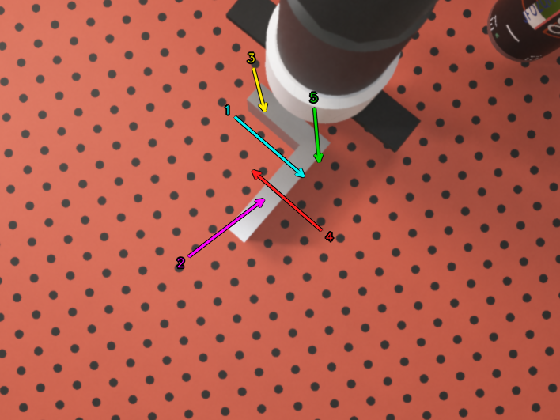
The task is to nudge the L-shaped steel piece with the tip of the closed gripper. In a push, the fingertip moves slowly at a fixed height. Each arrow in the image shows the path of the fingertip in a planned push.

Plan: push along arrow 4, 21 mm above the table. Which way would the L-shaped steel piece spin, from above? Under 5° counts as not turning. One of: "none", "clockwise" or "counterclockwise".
clockwise
